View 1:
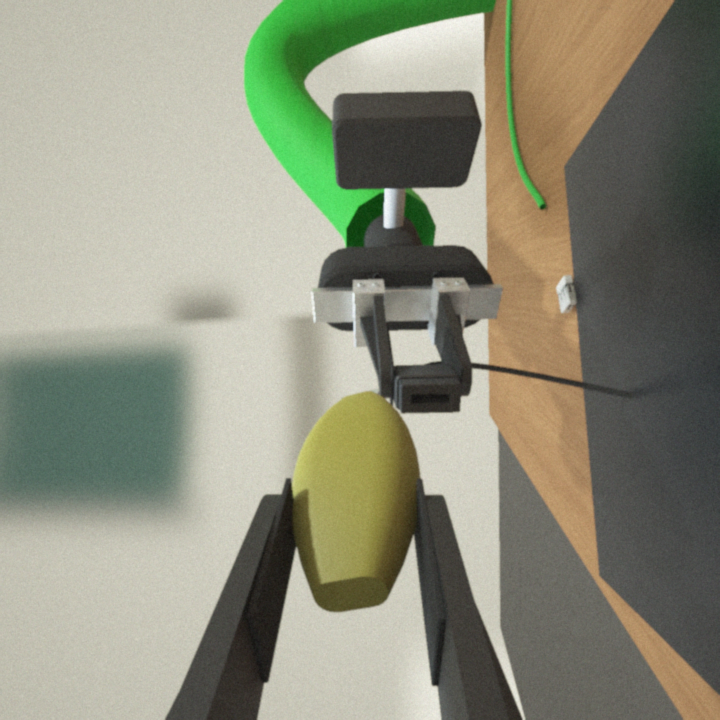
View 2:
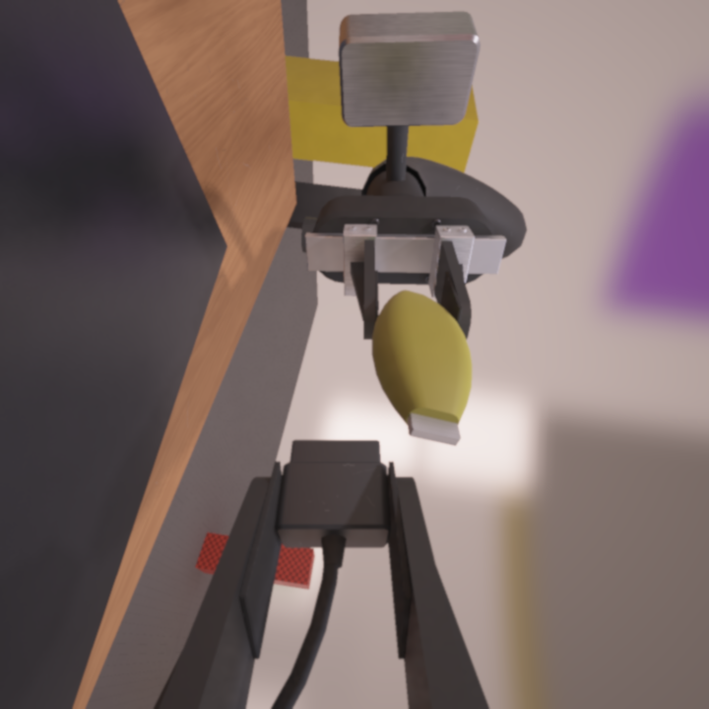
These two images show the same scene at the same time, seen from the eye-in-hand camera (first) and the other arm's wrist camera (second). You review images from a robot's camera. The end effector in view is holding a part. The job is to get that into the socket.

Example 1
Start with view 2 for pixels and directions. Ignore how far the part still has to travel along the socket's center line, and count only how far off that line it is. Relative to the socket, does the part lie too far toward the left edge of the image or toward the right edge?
It lies too far toward the right edge.
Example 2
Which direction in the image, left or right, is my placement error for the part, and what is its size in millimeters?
Right, 28.3 mm
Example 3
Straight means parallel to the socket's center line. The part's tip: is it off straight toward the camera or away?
Toward, by 10.1°.
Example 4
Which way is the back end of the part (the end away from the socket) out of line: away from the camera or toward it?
Away from the camera
